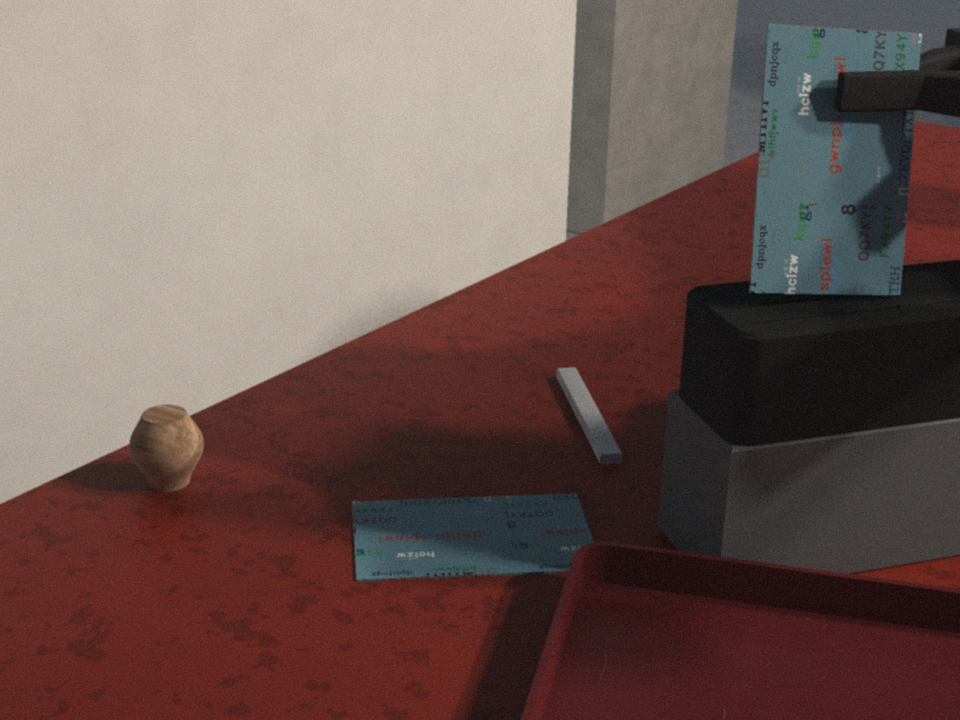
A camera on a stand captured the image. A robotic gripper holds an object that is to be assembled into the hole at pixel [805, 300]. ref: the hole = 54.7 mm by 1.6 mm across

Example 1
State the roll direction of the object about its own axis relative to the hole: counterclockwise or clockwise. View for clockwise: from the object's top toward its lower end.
Clockwise

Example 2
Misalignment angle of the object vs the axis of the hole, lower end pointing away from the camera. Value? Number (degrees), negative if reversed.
-15

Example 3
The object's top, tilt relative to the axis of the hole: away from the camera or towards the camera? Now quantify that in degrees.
15 deg away

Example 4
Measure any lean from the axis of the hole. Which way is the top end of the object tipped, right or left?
It's tipped left.

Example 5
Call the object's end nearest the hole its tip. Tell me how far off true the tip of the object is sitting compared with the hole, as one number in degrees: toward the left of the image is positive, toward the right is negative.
-3°

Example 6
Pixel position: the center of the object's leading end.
(825, 294)

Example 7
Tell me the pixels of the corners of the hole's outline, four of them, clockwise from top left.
(732, 306), (873, 291), (875, 293), (734, 308)

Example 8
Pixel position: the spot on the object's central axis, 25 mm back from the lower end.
(831, 218)

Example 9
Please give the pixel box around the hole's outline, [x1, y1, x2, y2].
[732, 291, 875, 308]

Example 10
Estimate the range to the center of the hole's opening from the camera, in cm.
48.6 cm

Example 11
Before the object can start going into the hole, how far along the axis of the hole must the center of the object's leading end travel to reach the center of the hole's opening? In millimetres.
3.4 mm

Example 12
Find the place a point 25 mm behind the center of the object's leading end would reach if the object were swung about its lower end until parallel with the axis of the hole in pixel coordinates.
(834, 222)

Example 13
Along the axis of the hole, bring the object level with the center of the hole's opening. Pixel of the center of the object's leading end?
(824, 303)

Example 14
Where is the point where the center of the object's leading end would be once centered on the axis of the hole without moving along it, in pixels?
(806, 290)

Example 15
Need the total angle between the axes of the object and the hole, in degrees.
15
